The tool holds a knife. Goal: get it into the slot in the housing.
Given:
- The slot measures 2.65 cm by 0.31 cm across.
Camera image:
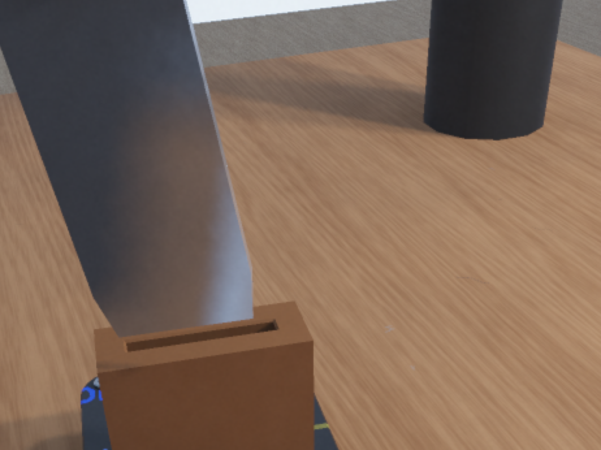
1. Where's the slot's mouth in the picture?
(201, 334)
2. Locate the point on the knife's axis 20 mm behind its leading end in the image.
(150, 212)
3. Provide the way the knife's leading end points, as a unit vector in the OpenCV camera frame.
[0.20, 0.82, 0.54]
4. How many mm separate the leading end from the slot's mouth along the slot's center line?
9 mm
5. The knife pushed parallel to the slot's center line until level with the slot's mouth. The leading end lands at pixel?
(190, 370)
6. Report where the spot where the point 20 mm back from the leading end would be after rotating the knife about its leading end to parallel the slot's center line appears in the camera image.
(172, 211)
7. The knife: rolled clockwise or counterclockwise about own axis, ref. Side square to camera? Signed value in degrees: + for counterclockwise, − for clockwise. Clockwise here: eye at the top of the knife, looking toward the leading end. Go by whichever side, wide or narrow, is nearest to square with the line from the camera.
-17.7
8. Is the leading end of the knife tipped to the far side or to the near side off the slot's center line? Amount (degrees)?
Near side, 3.4°
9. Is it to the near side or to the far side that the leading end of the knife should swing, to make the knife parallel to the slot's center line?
Far side
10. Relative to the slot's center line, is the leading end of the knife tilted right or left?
Right
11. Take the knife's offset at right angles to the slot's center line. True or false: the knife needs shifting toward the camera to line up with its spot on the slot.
False
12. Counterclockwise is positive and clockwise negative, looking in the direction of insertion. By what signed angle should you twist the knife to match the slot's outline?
+16.2°
